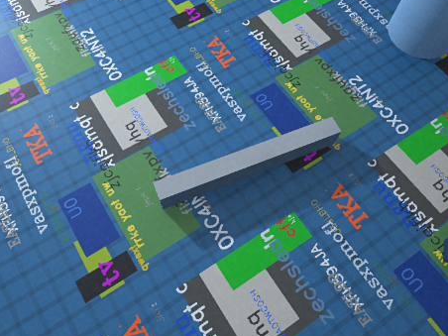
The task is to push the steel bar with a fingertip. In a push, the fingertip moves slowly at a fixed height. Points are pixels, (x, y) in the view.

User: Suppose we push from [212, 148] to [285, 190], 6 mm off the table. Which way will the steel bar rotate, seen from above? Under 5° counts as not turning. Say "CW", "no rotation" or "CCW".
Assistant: CCW
